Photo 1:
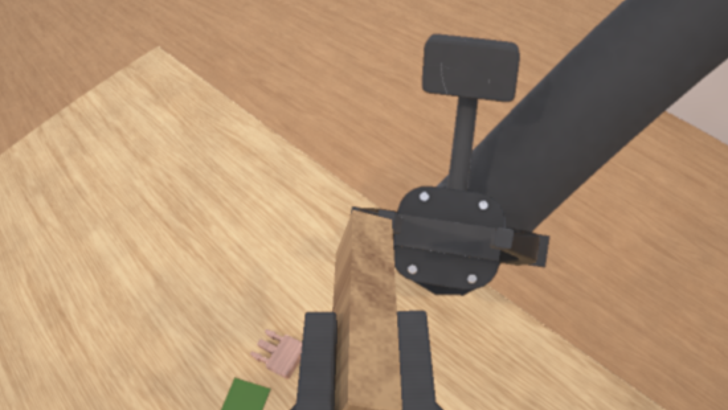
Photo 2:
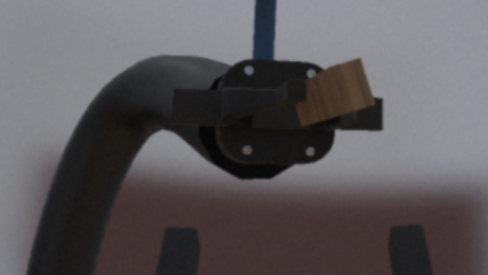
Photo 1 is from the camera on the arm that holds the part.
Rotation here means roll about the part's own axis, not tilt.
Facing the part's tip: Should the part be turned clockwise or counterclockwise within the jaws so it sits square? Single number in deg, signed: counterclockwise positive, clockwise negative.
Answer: -18.7
